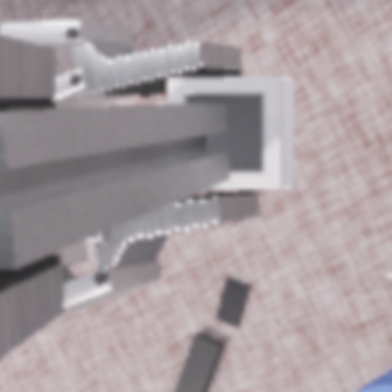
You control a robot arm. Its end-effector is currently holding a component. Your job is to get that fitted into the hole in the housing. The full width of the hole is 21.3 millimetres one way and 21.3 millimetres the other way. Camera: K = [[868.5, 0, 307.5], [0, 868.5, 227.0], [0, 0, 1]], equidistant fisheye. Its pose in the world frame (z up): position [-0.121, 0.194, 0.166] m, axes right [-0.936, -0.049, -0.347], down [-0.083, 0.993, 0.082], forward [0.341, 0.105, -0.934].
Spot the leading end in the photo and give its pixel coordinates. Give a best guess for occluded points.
(190, 143)

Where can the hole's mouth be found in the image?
(223, 133)

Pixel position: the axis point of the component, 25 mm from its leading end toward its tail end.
(161, 149)

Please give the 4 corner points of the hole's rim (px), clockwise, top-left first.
(183, 93), (263, 92), (264, 173), (184, 174)

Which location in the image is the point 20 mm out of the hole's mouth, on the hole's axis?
(210, 133)

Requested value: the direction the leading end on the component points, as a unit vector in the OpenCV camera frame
[0.14, -0.15, 0.98]

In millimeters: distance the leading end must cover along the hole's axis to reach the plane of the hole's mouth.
Unclear from nearly end-on: probably 0 to 19 mm. A look from the side would help.

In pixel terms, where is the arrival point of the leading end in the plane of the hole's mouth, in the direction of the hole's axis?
(193, 143)

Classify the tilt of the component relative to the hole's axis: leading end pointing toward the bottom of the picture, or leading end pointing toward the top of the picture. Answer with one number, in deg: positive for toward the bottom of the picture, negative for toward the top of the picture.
-3

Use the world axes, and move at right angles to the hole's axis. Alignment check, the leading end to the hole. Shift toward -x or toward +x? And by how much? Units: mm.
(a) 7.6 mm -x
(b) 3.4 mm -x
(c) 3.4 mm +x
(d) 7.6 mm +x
a

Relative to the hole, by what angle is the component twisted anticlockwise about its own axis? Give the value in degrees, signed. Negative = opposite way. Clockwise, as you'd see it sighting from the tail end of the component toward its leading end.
3

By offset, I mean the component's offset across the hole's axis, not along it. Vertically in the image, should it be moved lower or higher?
Higher

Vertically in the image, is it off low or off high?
Low

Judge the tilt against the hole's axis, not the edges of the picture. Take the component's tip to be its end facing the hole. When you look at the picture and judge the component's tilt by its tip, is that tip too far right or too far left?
The tip is too far right.

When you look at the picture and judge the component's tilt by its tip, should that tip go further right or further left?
The tip should go further left.

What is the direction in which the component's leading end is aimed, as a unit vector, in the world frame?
[0.21, -0.05, -0.98]

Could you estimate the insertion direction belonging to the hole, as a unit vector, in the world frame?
[0.29, 0.00, -0.96]
